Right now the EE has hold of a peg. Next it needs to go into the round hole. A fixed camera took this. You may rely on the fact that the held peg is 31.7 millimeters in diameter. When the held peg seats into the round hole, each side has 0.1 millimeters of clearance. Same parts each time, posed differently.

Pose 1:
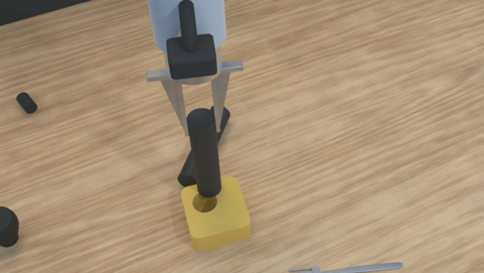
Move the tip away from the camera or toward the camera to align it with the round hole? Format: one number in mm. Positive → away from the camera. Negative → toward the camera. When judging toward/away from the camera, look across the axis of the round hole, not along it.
-21.2

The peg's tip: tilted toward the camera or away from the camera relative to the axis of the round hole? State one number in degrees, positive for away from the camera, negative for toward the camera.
0.0

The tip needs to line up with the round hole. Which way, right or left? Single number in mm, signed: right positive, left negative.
-8.4
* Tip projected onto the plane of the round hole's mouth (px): (209, 187)
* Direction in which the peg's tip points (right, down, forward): [0.02, 0.64, 0.77]

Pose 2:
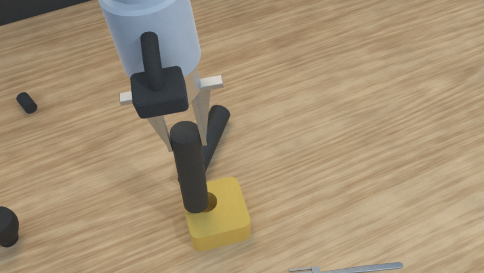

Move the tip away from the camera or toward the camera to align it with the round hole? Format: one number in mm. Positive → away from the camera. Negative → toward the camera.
10.0

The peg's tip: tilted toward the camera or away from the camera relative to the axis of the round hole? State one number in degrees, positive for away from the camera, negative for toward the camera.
0.0

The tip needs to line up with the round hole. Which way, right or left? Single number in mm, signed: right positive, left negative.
10.8
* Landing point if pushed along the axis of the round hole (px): (197, 209)
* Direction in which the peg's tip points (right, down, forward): [0.02, 0.64, 0.77]
